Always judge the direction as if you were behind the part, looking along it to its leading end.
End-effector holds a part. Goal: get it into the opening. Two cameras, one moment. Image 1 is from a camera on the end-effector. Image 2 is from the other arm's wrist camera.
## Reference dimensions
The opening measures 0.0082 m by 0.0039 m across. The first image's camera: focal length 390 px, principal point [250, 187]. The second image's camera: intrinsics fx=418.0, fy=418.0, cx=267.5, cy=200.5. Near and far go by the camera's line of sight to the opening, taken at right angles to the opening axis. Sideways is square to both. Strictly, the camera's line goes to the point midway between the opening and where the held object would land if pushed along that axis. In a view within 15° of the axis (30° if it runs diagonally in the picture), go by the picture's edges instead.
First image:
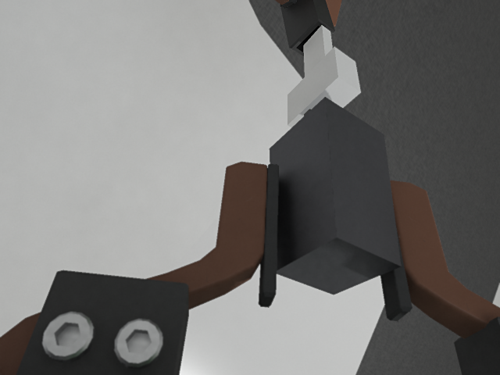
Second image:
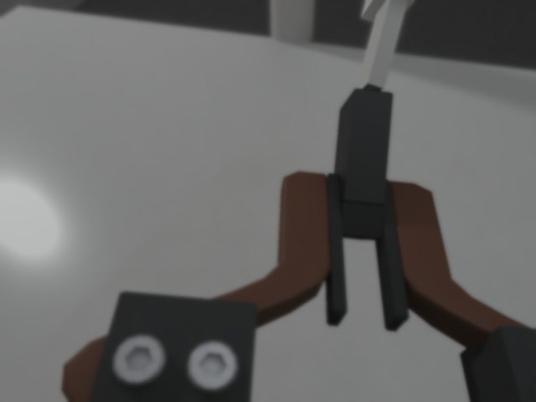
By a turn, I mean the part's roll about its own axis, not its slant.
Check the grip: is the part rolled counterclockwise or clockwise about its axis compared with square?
Clockwise
